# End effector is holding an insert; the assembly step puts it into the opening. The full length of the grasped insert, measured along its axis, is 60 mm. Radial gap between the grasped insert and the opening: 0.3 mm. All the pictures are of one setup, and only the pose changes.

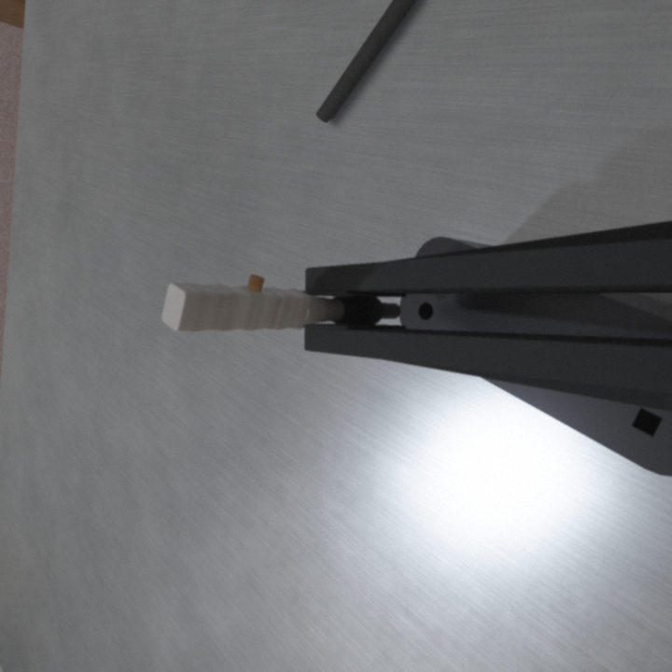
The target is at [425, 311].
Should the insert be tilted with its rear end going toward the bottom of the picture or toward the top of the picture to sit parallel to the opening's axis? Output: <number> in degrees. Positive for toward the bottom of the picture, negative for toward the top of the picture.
0
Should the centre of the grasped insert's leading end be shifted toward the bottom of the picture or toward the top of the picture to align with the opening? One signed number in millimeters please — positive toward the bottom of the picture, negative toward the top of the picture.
0.0

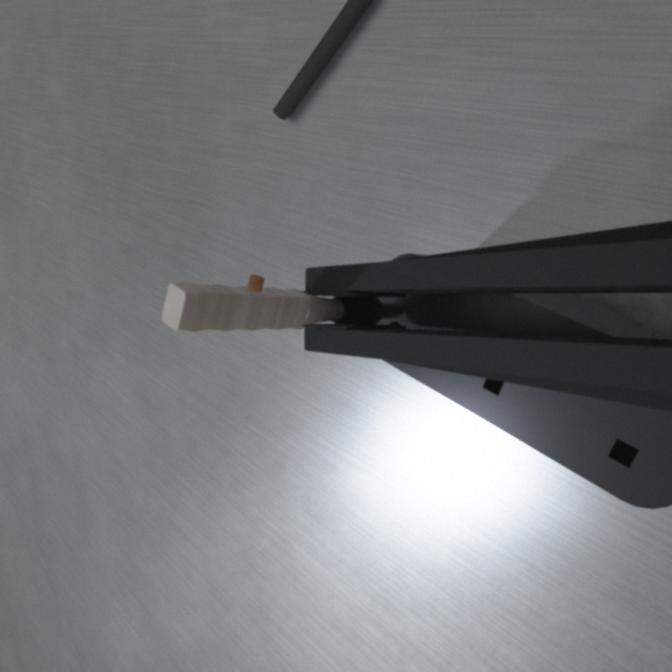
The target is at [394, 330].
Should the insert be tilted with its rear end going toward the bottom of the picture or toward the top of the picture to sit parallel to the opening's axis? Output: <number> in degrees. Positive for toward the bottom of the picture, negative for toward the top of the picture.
2
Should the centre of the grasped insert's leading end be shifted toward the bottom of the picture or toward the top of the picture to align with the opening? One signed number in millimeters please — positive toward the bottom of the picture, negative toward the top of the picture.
4.6

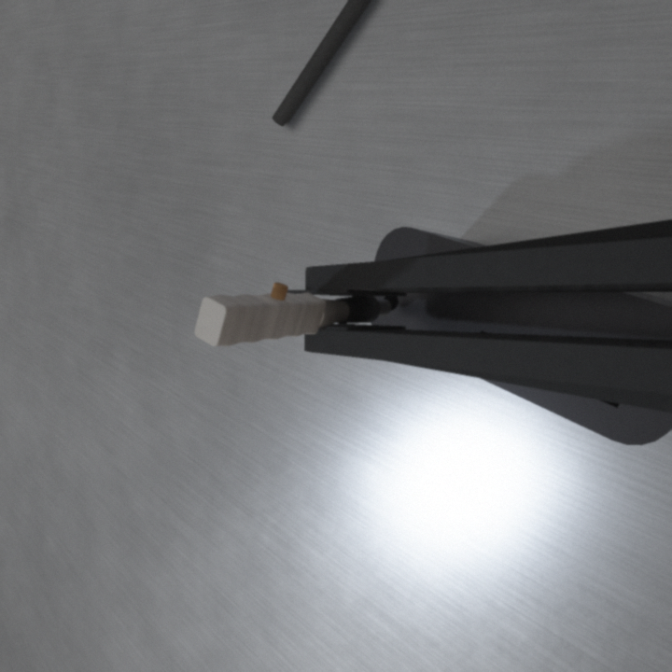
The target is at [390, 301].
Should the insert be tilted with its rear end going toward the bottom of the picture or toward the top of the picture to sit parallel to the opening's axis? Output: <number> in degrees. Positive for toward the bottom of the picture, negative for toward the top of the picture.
-3
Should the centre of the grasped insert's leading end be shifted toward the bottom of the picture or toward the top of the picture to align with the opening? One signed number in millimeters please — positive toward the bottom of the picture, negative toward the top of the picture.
-1.5

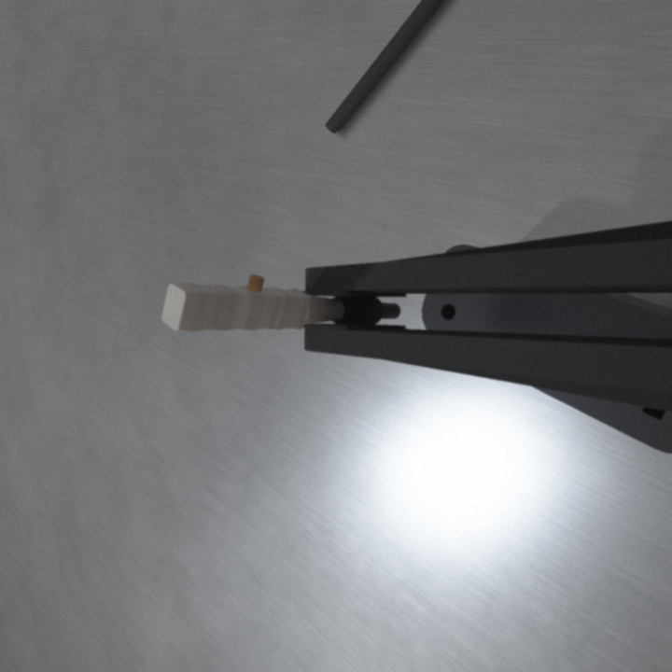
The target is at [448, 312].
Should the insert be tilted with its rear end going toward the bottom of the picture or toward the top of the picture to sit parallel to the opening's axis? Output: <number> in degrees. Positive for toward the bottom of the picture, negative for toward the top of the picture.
0
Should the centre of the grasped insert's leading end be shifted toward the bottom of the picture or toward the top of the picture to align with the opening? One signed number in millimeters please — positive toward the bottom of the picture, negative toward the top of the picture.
0.0

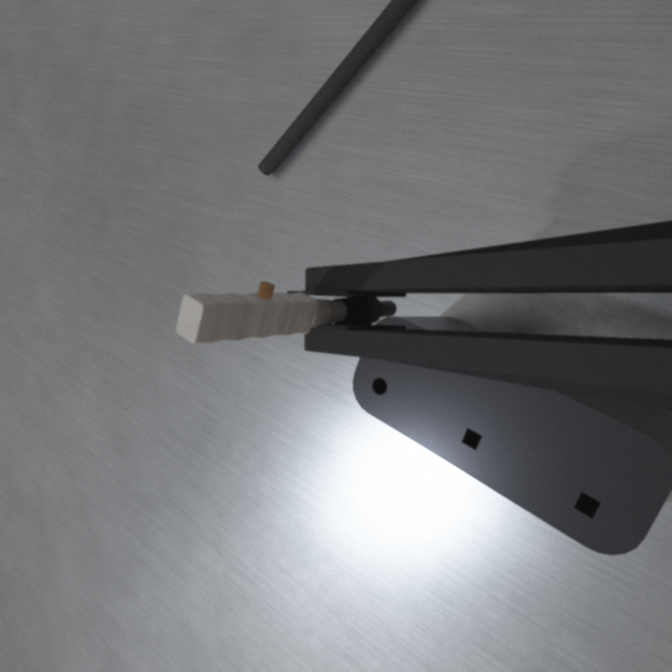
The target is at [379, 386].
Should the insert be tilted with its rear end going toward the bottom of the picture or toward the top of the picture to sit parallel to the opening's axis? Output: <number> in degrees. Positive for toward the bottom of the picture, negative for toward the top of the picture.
-2
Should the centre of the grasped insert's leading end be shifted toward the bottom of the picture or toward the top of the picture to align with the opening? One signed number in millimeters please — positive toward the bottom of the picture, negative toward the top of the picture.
18.9

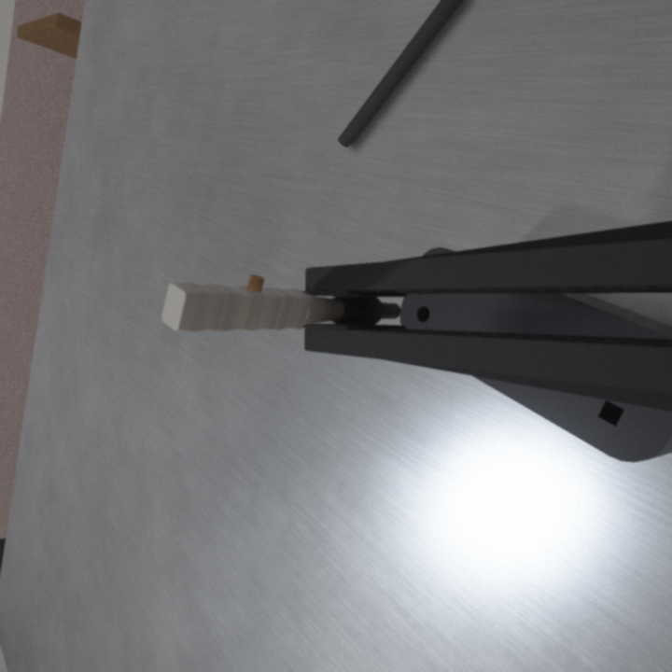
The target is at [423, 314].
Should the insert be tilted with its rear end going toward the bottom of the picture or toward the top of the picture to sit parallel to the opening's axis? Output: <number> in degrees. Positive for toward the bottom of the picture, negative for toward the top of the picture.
-3
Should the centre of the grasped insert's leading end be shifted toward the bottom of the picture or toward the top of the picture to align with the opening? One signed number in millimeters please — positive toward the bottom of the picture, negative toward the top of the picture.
0.0

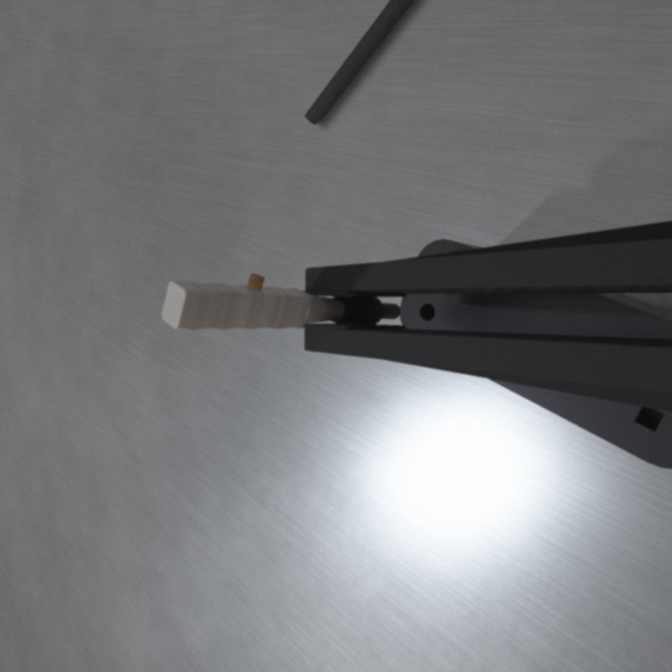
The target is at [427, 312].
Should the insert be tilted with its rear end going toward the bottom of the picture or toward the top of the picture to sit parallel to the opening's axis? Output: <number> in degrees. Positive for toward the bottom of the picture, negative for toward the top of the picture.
0

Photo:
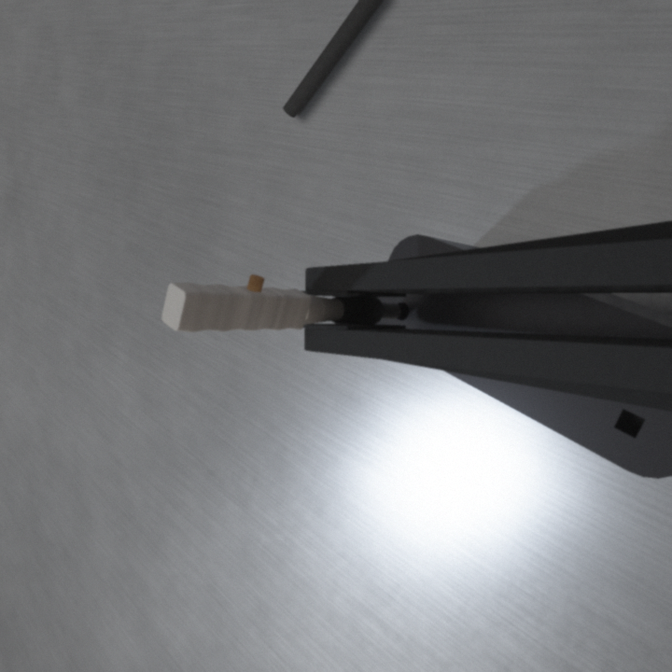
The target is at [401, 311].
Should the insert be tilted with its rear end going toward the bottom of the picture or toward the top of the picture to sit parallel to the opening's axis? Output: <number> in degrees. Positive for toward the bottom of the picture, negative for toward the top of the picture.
0
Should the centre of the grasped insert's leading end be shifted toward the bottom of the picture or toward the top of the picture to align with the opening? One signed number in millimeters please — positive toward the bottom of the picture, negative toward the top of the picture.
0.0
